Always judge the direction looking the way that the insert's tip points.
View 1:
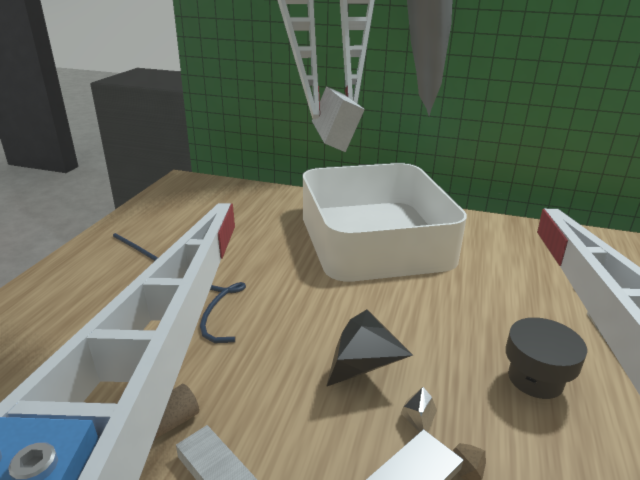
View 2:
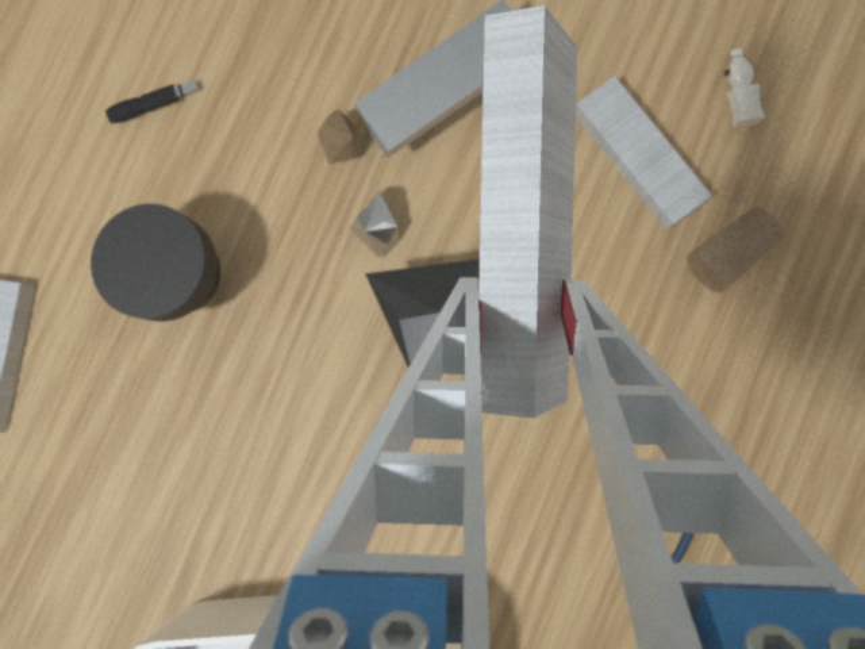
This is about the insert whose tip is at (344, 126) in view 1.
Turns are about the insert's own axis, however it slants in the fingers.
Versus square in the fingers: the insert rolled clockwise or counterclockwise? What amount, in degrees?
24 degrees counterclockwise
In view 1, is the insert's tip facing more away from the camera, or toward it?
Toward
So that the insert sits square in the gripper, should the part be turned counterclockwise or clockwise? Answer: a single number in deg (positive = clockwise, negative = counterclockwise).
+24
